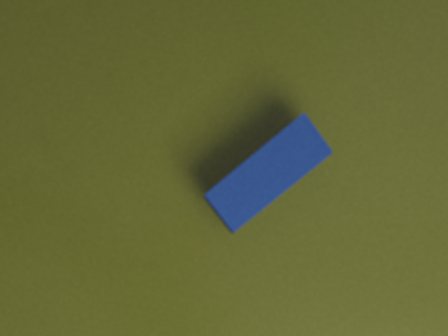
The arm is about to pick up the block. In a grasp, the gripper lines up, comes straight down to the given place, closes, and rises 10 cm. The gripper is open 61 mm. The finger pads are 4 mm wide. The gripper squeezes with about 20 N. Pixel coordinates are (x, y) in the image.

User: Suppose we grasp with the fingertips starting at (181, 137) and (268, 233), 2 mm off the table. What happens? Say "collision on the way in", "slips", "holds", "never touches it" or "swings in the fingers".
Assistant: holds
